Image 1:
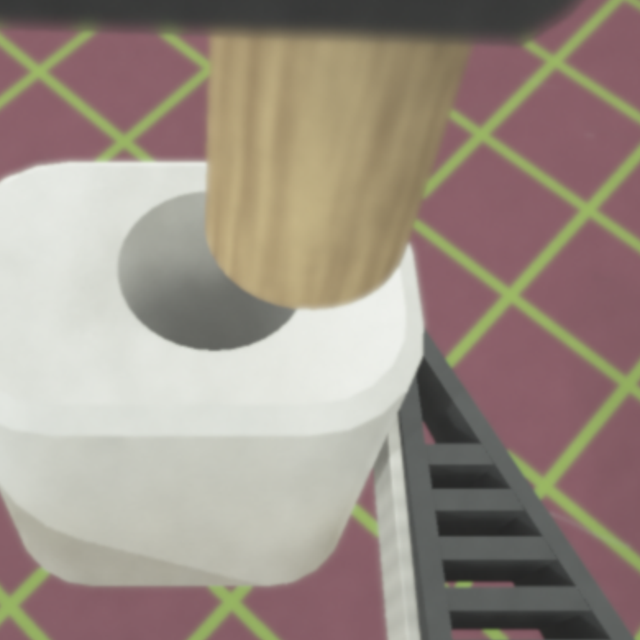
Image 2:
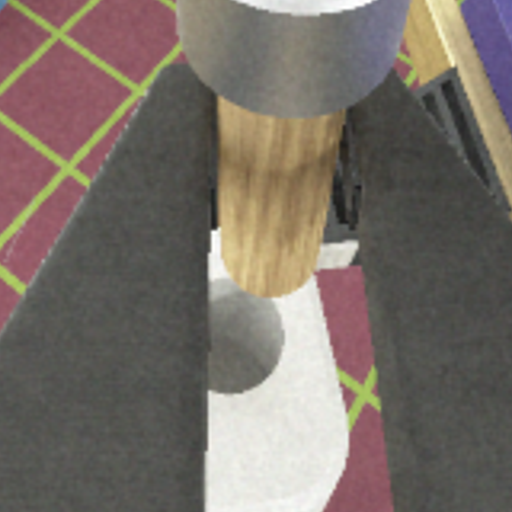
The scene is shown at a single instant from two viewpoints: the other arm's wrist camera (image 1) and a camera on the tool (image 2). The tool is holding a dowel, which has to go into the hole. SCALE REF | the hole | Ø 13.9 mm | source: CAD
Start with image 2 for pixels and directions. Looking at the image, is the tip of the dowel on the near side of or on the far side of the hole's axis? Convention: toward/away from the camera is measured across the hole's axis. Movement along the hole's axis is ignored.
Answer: Far side

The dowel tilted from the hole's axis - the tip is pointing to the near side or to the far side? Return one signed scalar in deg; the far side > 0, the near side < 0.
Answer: +1
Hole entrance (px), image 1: (212, 266)
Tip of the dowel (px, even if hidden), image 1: (303, 241)
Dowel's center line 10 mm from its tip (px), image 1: (323, 122)
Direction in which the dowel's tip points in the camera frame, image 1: [0.00, 0.54, 0.84]
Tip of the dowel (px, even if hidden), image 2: (269, 252)
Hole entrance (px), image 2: (228, 333)
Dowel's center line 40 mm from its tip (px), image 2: (284, 73)
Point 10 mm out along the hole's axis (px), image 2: (231, 304)
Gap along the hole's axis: 0.0109 m
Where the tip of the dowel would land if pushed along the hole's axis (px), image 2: (263, 286)
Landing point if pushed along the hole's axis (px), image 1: (285, 331)
